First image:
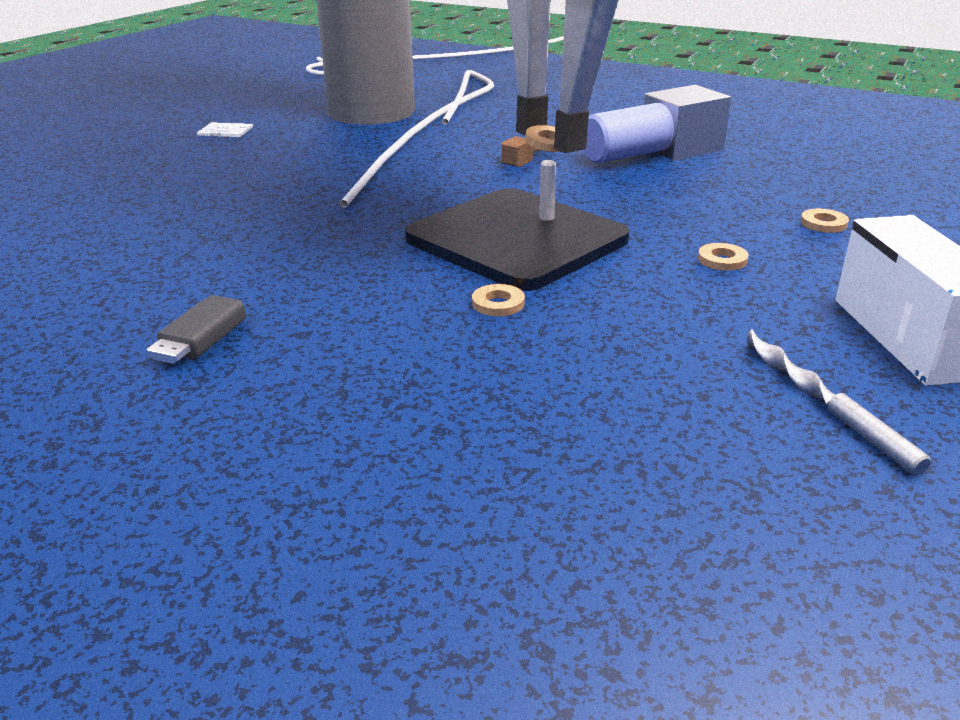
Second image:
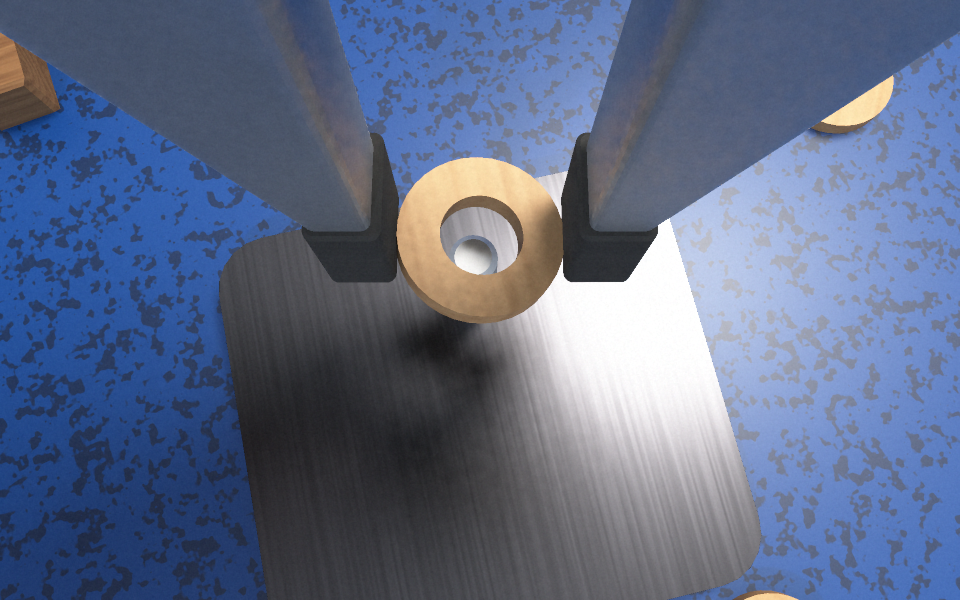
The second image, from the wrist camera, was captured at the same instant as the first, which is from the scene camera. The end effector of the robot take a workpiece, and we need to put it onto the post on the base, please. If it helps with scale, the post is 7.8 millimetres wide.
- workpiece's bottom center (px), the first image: (548,142)
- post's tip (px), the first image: (548,161)
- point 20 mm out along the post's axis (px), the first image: (549,122)
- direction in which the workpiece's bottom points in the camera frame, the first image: [-0.11, 0.79, 0.60]
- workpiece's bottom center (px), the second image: (477,244)
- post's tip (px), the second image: (473,257)
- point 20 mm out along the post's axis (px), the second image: (471,214)
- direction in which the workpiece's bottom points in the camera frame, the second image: [-0.14, 0.28, 0.95]
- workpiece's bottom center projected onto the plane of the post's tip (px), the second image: (478,263)
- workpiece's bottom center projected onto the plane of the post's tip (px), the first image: (547,162)
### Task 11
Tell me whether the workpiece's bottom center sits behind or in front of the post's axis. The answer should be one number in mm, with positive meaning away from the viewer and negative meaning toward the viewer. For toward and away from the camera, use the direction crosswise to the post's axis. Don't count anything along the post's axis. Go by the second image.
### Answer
-1.1
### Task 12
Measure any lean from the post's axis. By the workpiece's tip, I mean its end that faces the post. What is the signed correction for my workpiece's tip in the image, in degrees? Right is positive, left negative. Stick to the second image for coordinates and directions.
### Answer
8°
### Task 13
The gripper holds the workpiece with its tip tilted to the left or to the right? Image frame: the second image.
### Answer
The tip is tilted to the left.
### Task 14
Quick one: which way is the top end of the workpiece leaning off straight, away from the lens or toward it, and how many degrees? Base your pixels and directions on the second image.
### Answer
Away from the lens, 3°
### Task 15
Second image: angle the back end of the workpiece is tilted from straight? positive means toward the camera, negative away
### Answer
-3°
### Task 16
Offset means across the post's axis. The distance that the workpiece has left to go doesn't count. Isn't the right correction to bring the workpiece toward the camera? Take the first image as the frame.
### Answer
No
